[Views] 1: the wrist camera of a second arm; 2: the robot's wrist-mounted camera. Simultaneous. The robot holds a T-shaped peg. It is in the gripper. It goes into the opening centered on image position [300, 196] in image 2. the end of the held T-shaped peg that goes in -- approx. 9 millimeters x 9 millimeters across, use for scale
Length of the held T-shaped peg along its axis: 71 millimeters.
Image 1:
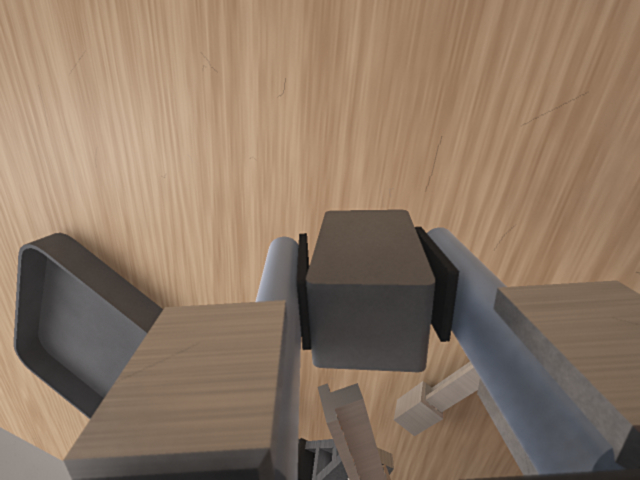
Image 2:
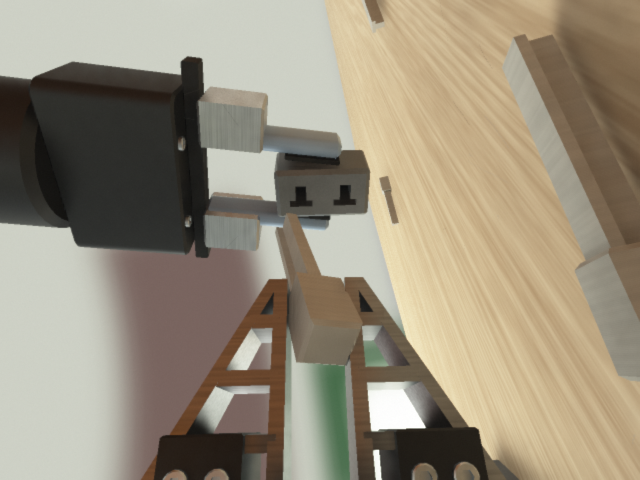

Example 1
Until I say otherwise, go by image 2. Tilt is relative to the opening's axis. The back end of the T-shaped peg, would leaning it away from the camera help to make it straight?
Yes

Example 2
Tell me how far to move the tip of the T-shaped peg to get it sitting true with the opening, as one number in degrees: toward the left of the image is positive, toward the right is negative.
-9°

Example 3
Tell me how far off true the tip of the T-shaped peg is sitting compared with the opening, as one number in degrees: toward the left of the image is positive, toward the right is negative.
9°

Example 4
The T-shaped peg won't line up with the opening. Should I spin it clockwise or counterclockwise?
Spin it 18° counterclockwise.

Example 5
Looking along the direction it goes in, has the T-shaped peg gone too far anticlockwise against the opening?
No

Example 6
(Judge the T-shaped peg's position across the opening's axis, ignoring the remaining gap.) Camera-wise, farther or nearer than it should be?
Farther

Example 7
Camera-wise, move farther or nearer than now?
Nearer

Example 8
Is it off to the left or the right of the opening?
left

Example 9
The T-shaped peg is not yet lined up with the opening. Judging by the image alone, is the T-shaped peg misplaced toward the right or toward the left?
Toward the left
